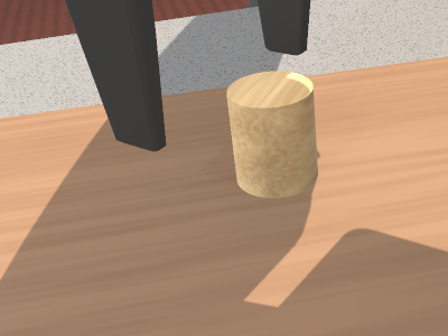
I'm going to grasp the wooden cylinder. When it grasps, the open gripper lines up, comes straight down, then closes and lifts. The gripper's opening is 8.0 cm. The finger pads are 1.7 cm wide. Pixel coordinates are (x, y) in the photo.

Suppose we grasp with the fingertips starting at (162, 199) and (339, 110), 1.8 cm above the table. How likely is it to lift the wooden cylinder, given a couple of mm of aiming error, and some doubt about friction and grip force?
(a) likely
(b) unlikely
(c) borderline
a
